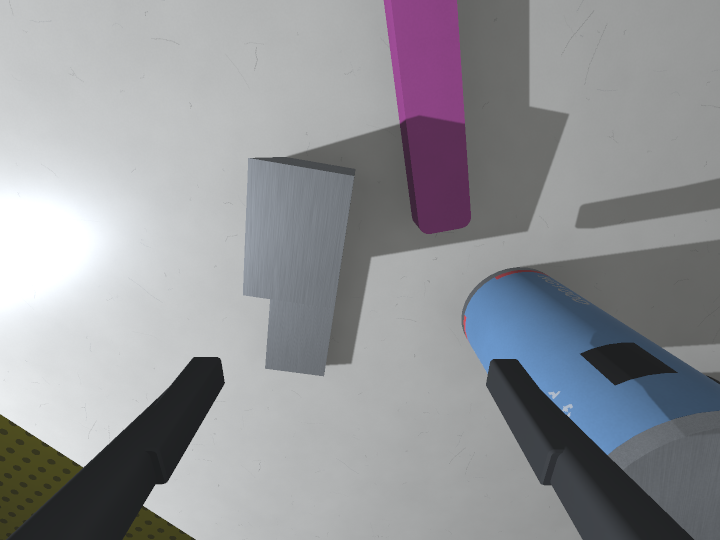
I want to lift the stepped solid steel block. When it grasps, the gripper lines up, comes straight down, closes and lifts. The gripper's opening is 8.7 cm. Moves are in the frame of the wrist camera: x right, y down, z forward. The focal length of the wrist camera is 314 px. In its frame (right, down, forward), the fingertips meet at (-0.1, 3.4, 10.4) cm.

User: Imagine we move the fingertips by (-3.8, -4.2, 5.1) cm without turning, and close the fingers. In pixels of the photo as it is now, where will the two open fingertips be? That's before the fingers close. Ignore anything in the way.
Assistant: (191, 251) and (368, 252)

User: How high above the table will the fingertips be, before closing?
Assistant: 3.5 cm

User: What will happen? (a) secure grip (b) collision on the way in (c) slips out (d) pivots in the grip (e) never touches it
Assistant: a

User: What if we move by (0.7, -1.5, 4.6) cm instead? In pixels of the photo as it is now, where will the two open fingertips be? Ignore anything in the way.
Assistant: (279, 308) and (462, 309)

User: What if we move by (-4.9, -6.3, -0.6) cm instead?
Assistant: (56, 175) and (337, 178)

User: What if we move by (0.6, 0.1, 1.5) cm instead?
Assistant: (257, 360) and (486, 362)

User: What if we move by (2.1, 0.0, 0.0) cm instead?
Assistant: (288, 370) and (551, 372)

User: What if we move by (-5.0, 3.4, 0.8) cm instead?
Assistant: (93, 458) and (339, 459)

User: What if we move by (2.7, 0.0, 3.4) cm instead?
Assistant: (319, 345) and (516, 347)

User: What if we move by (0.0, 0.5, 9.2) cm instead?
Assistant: (288, 330) and (427, 332)

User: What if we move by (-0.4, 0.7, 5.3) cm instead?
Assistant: (261, 349) and (435, 351)
